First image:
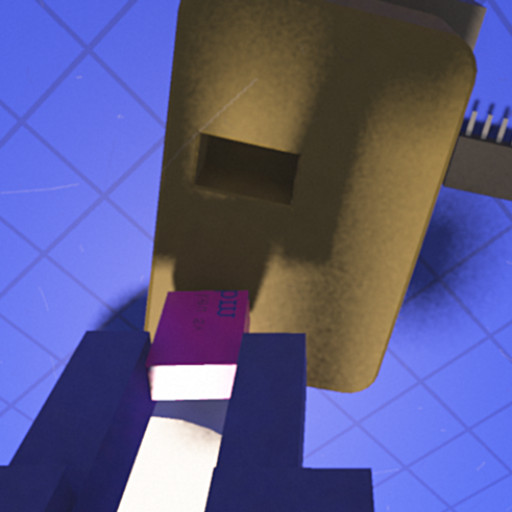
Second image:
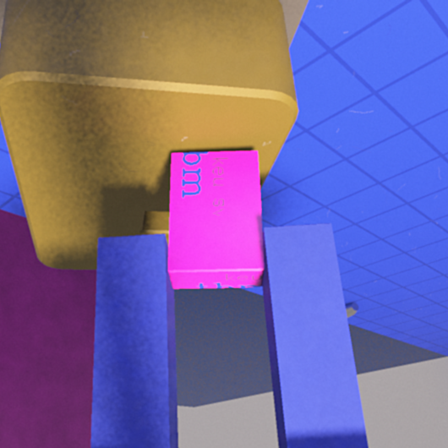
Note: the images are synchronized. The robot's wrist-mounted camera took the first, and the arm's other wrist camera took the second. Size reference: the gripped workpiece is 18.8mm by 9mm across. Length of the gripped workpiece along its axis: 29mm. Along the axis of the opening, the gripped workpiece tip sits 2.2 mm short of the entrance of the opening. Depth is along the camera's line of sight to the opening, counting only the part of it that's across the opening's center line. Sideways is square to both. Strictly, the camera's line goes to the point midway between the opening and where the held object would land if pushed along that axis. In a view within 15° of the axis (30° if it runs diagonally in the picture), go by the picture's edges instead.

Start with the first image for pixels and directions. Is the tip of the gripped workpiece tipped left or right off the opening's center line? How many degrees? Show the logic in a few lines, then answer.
Tip at [209, 306]
20 mm back along its center line: [200, 356]
If it were straight, that would be at [195, 354]
The difference has a component of 5.3 px right
At about 4.74 px/mm, that's 5.3 / 4.74 = 1.1 mm
Its back end leans asin(1.1 / 20) = 3° that way, so its tip points left
So: 3° left
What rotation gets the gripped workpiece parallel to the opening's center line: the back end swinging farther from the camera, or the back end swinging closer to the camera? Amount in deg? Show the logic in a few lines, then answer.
Tip at [209, 306]
20 mm back along its center line: [200, 356]
If it were straight, that would be at [195, 354]
The difference has a component of 1.2 px farther from the camera
At about 3.77 px/mm, that's 1.2 / 3.77 = 0.3 mm
Its back end leans asin(0.3 / 20) = 1° that way, so its tip points closer to the camera
So: 1° closer
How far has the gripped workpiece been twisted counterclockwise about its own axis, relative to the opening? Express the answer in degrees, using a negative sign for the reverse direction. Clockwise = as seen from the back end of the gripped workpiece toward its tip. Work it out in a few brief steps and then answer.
Across its tip, its midline runs from [170, 306] to [249, 305]
Matched to the opening, that would run from [170, 299] to [249, 312]
So it's rolled about 12° counterclockwise
So: 12
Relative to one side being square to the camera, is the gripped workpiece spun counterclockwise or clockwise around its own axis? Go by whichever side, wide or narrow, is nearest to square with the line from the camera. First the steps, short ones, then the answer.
Across its tip, its midline runs from [170, 306] to [249, 305]
Square to the camera, that would run from [170, 298] to [248, 313]
So it's rolled about 14° counterclockwise
So: counterclockwise
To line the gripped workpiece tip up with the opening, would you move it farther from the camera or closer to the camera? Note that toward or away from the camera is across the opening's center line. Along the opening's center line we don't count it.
closer
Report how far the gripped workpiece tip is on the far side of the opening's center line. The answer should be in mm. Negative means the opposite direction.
34.7
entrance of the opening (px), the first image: [246, 170]
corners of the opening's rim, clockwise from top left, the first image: [200, 133], [301, 155], [290, 206], [193, 185]
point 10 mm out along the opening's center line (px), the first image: [241, 187]
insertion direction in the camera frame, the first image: [-0.01, -0.51, 0.86]
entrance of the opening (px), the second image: [181, 223]
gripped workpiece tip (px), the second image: [215, 162]
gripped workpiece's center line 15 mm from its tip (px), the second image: [215, 220]
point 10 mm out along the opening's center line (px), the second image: [183, 255]
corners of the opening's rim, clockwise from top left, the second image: [144, 212], [223, 215], [215, 233], [142, 231]
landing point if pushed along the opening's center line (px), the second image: [214, 154]
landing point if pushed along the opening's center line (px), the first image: [211, 301]
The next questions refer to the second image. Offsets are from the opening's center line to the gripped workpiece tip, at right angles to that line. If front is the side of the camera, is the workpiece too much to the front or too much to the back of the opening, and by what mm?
Too much to the front, 33.5 mm.
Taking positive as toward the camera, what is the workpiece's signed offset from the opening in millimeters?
+33.5 mm
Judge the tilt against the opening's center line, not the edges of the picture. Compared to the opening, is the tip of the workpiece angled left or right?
Right.
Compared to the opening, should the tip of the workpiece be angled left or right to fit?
Left.
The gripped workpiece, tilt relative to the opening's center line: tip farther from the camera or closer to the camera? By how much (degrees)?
2° farther
